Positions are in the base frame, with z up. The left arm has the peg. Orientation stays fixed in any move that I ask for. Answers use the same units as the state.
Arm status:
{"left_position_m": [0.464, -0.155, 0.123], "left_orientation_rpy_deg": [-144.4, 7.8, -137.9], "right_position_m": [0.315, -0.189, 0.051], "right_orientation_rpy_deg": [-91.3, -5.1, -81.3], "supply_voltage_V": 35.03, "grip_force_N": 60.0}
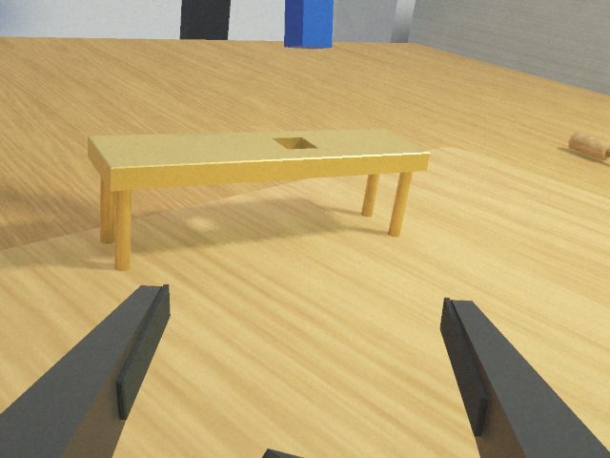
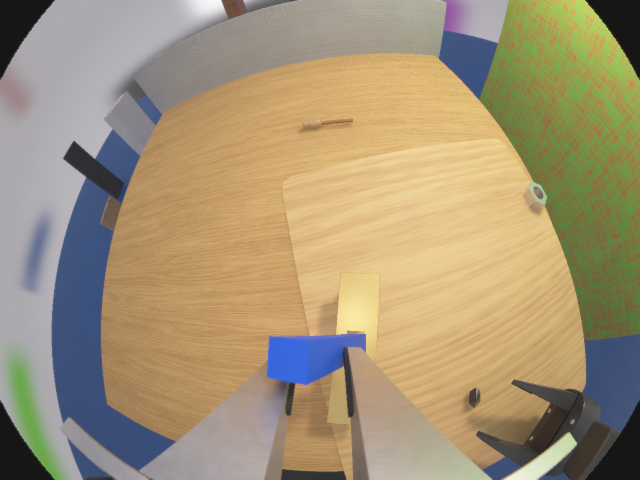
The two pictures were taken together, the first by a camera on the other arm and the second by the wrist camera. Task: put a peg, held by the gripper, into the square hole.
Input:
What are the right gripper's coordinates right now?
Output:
[0.315, -0.189, 0.051]
